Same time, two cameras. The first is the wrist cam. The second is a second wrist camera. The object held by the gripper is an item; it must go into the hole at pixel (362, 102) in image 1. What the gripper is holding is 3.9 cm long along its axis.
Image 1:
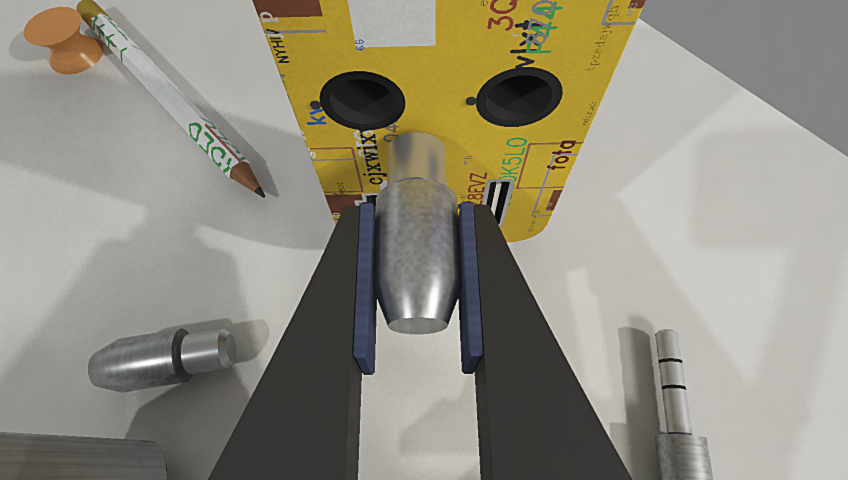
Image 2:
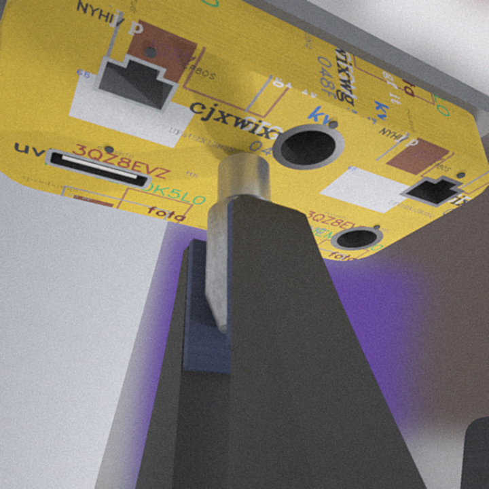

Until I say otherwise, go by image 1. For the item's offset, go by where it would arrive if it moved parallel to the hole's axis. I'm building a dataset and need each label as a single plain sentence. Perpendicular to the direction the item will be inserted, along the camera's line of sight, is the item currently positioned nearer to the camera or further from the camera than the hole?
It is positioned further from the camera.
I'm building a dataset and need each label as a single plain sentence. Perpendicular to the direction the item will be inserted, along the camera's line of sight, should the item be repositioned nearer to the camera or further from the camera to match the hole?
It should be repositioned nearer to the camera.
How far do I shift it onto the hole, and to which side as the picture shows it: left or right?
10.7 mm to the left
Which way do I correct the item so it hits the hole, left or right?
left
